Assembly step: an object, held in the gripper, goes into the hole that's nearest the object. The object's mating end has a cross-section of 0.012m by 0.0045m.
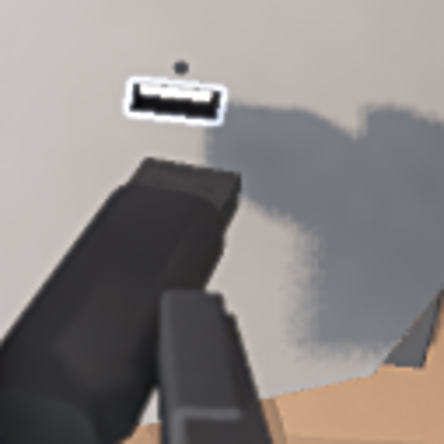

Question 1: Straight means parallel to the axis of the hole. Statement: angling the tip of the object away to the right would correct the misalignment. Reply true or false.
false

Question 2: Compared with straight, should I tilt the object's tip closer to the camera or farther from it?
Closer to the camera.

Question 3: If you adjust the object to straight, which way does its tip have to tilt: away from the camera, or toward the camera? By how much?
Toward the camera, 10 degrees

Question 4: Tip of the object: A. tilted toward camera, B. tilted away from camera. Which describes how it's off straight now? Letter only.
B

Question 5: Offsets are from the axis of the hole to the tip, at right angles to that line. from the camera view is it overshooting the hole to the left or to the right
to the right

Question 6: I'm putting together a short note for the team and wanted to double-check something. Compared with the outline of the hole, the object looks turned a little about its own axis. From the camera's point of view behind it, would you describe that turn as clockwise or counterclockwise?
Counterclockwise

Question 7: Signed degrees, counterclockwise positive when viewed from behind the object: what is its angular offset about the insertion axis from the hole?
+6
